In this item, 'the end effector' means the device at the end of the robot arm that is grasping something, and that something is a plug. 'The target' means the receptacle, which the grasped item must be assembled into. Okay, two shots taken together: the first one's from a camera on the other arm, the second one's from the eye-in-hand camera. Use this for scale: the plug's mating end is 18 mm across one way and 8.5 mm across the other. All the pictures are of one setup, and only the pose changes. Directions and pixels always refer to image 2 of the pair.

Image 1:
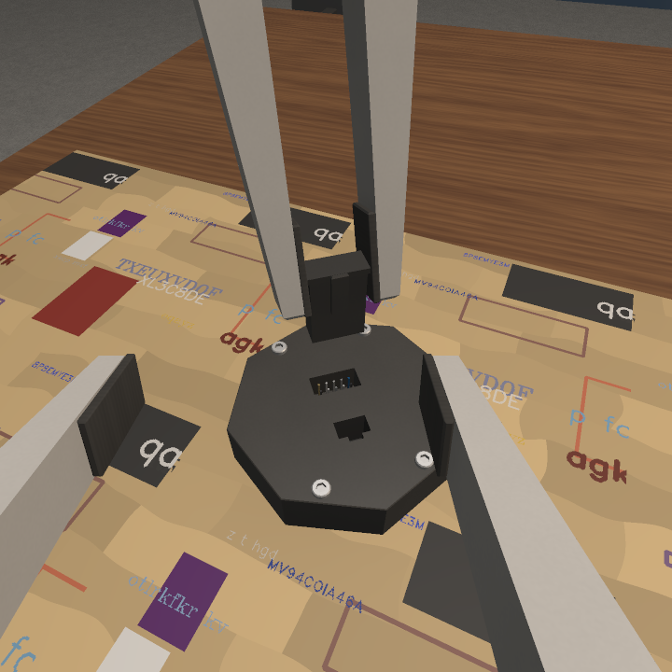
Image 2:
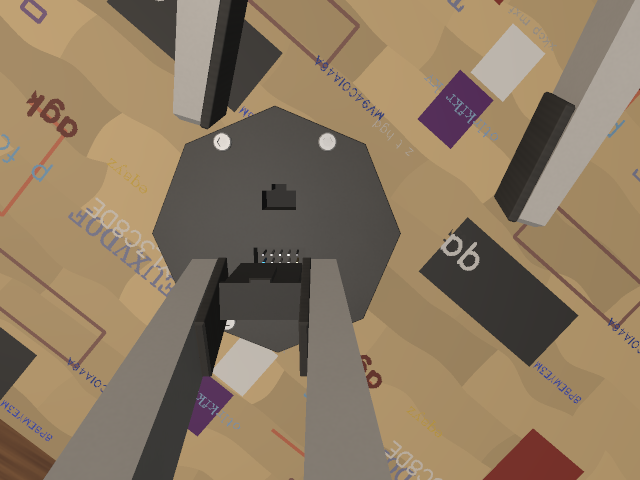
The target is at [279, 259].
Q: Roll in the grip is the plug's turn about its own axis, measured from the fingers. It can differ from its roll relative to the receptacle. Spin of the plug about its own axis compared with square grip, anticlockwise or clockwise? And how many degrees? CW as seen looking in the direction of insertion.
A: 0°
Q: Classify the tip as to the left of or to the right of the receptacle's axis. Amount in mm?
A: 0 mm
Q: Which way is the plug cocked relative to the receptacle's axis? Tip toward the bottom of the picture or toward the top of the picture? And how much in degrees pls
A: 0°
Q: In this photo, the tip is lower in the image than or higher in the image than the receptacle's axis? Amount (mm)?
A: 0 mm

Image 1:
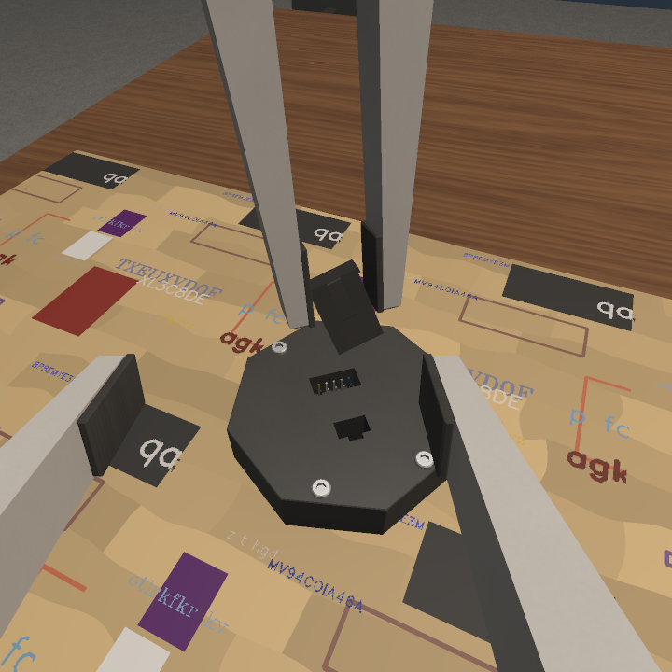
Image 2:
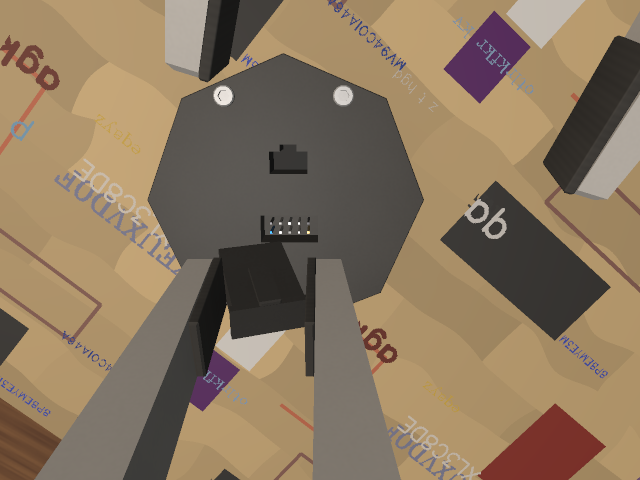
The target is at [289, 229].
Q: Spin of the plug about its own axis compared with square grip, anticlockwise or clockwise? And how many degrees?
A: clockwise, 3°
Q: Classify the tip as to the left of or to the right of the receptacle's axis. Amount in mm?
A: left, 10 mm
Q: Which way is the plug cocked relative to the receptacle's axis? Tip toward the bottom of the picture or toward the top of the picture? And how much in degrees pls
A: up, 19°
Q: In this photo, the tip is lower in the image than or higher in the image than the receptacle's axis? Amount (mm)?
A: lower, 5 mm

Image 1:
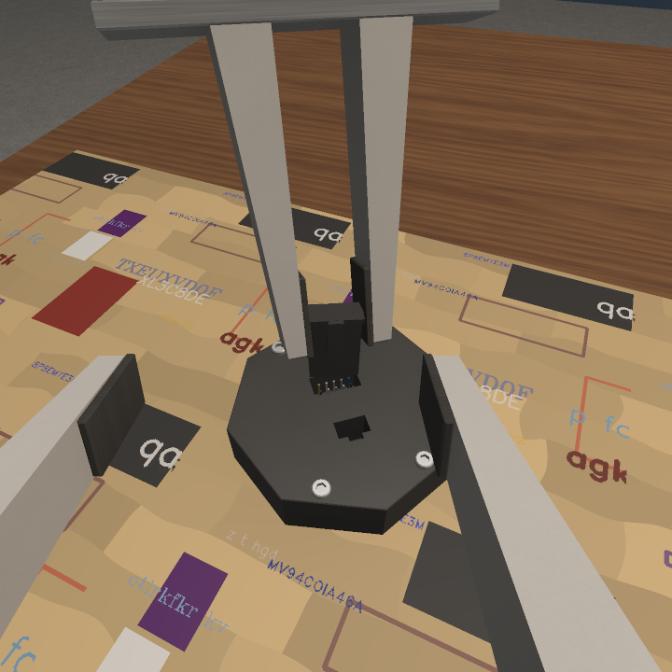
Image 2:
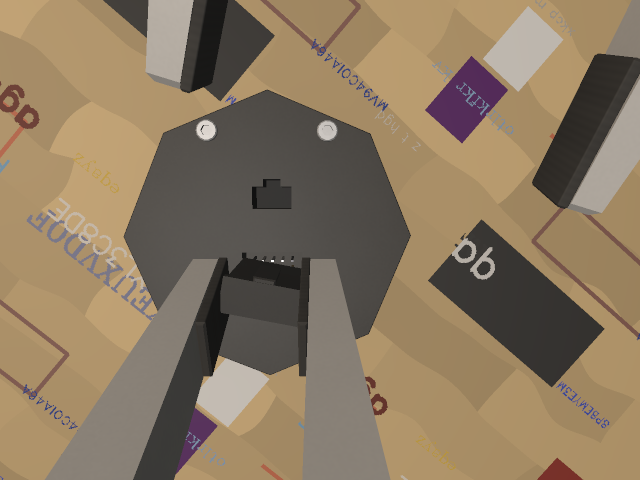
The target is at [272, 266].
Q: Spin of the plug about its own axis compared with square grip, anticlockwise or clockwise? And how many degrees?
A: clockwise, 11°
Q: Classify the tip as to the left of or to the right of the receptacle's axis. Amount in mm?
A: 0 mm
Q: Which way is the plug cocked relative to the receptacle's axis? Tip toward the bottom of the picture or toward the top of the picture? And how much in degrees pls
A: up, 3°
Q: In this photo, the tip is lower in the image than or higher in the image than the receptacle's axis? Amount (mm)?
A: lower, 2 mm
